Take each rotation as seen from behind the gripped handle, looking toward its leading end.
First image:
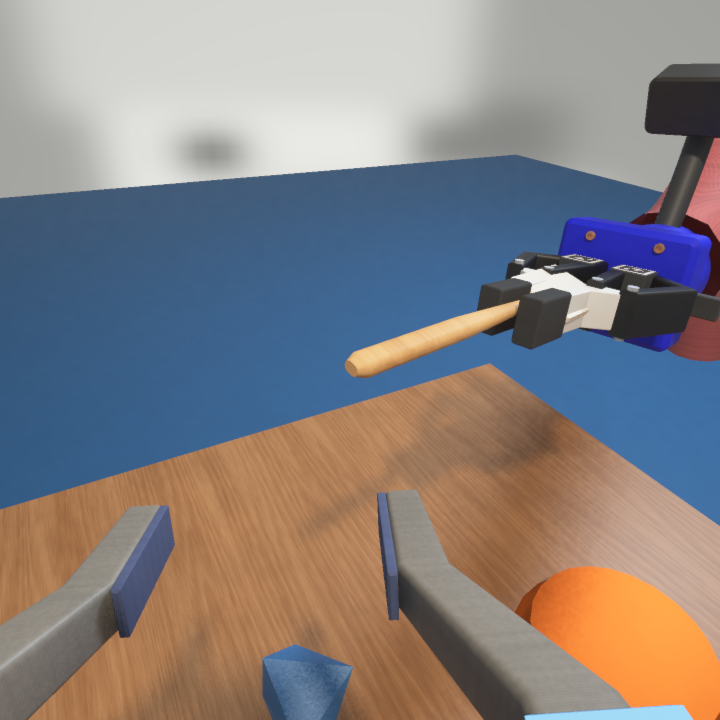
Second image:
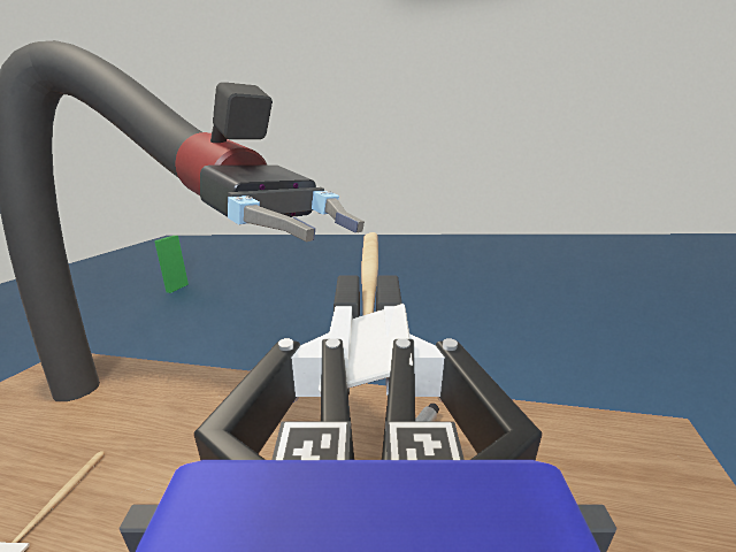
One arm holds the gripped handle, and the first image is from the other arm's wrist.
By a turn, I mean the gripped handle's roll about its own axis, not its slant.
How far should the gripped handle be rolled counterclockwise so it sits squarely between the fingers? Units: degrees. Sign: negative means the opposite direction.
-19
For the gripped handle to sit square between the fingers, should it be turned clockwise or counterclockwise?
clockwise
